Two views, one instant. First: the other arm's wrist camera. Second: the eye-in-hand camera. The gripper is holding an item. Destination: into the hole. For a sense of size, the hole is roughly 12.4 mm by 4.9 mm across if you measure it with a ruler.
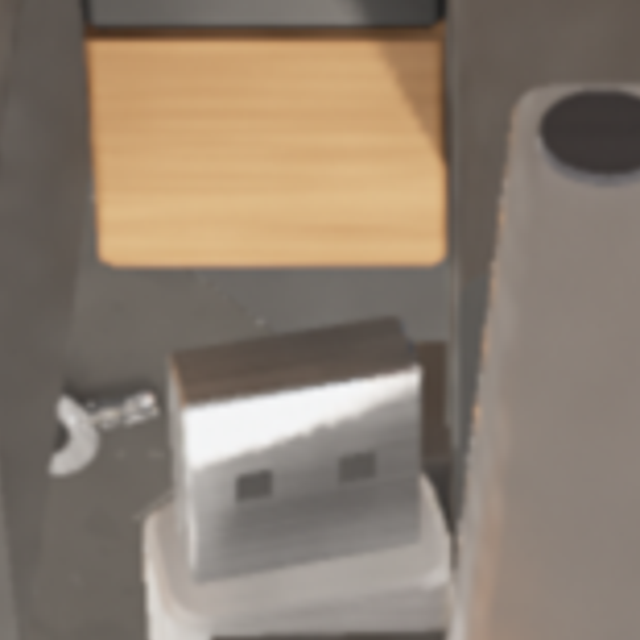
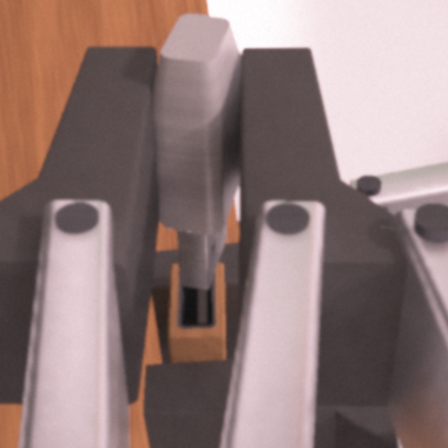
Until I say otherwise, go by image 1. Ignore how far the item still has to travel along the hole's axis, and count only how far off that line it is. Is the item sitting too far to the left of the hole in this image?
No
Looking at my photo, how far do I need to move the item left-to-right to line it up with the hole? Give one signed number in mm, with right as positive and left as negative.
-0.7 mm
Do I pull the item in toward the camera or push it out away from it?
Push it out away from the camera, 1.4 mm.
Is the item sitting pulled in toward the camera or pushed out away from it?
Pulled in toward the camera, 1.4 mm.
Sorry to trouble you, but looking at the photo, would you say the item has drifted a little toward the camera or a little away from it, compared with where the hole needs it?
toward
